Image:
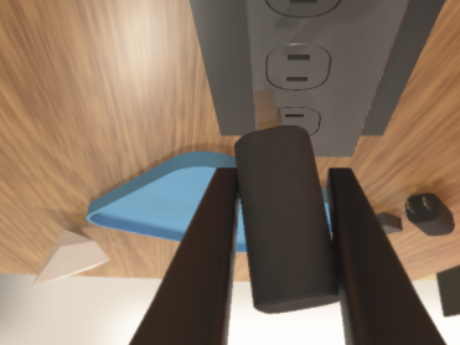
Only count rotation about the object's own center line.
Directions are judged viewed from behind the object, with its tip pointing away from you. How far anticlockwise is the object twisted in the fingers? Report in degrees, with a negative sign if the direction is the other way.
11

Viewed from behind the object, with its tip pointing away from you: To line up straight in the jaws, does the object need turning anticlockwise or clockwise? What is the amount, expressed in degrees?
clockwise, 11 degrees
